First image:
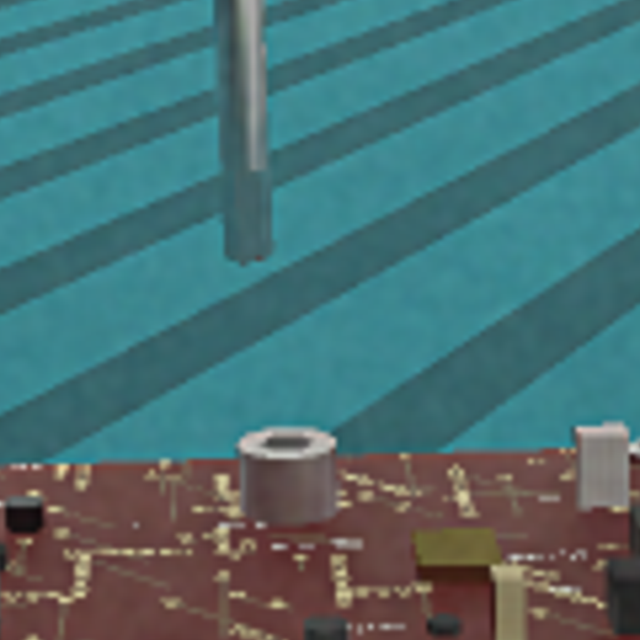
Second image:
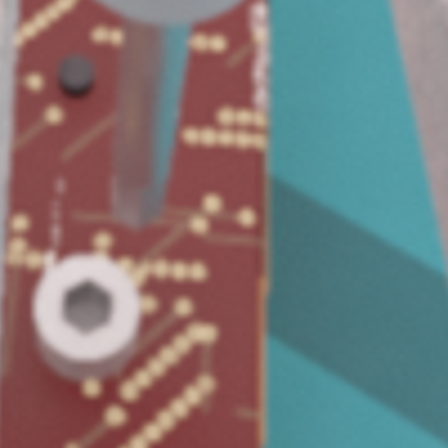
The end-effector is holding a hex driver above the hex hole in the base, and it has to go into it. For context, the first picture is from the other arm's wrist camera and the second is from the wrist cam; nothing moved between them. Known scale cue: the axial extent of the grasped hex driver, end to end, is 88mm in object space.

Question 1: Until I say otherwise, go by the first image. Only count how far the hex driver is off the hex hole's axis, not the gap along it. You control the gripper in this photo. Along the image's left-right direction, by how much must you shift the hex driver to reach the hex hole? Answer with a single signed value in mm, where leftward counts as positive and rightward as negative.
-3 mm
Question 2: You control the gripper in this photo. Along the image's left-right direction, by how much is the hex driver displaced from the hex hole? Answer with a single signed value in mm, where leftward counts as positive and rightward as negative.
+3 mm
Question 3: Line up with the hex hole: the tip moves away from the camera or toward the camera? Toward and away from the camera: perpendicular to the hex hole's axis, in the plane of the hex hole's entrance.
Toward
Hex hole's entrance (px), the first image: (287, 443)
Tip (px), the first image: (249, 258)
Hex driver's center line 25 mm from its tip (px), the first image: (239, 28)
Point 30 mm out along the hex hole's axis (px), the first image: (278, 169)
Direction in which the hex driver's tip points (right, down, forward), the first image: [0.05, 0.98, 0.19]
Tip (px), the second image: (136, 204)
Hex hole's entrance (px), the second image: (87, 306)
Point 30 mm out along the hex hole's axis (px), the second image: (89, 190)
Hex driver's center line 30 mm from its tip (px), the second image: (152, 56)
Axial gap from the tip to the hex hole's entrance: 19 mm
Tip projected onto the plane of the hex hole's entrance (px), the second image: (130, 277)
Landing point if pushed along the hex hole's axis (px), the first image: (255, 431)
